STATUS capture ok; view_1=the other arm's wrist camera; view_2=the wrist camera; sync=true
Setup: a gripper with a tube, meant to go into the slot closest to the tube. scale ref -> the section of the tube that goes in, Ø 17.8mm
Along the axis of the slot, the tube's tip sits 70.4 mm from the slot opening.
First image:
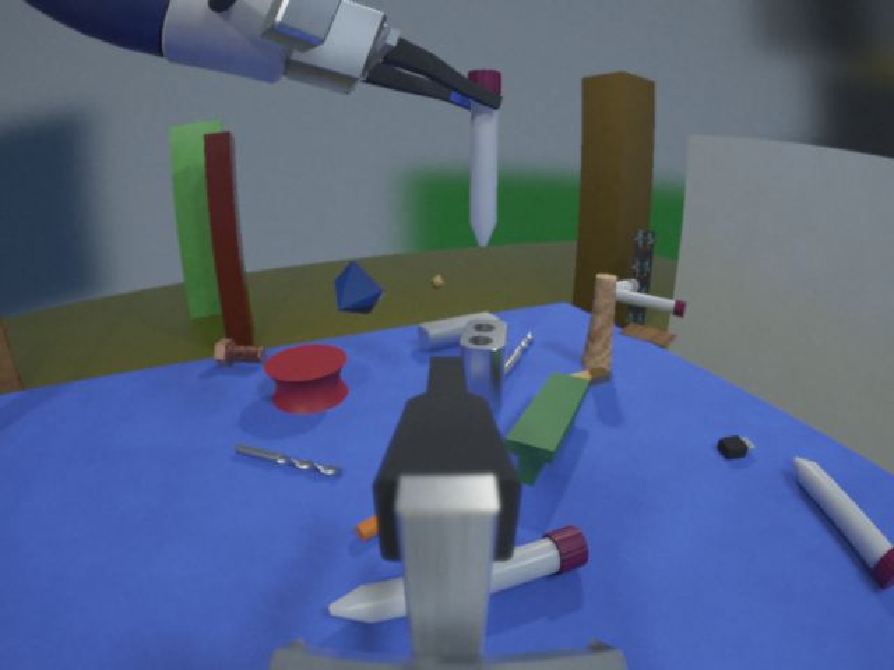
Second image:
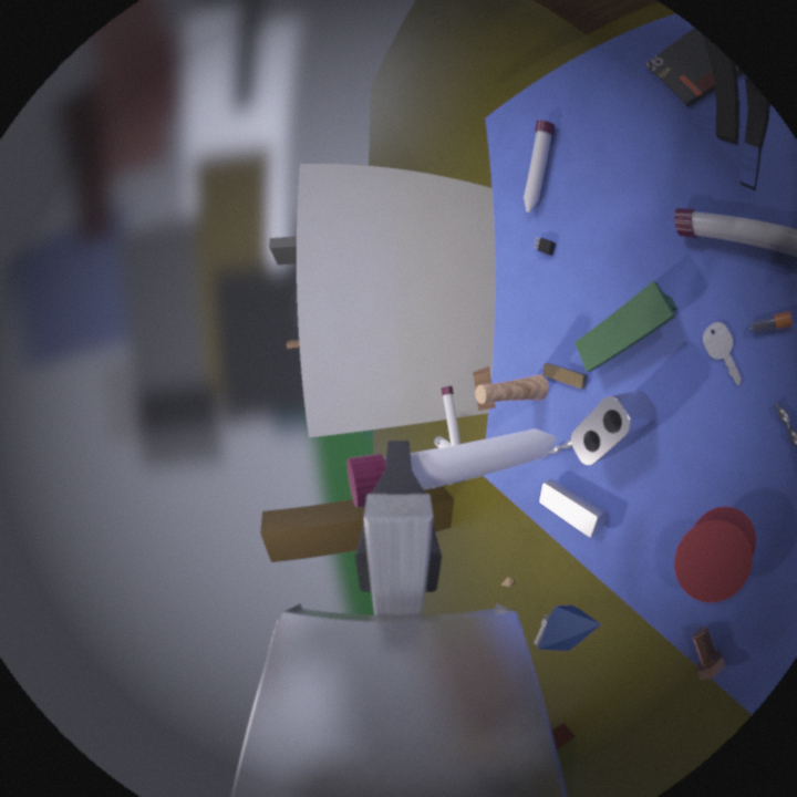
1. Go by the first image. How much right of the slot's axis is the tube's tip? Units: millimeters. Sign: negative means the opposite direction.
-0.1
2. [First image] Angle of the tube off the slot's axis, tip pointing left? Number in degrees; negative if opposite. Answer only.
0
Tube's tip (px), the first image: (482, 245)
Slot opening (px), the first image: (480, 340)
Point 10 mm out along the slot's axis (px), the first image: (481, 327)
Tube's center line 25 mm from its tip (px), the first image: (483, 210)
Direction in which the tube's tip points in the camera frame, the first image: [0.00, 0.93, 0.37]
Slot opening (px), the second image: (612, 421)
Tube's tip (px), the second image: (554, 439)
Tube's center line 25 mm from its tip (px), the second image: (524, 447)
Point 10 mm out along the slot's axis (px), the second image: (605, 423)
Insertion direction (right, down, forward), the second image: [0.95, -0.10, 0.30]
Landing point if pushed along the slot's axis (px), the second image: (612, 421)
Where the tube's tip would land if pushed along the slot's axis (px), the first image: (480, 340)
